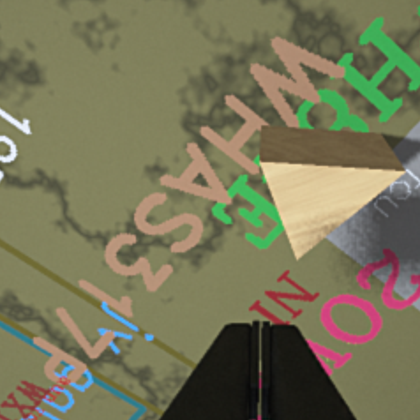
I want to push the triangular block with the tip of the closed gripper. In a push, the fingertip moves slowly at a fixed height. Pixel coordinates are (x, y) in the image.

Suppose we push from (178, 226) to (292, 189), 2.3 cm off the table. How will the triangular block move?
It slides along with almost no turn.

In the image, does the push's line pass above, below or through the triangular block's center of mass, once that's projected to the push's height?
Through it

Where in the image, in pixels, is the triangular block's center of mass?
(315, 176)
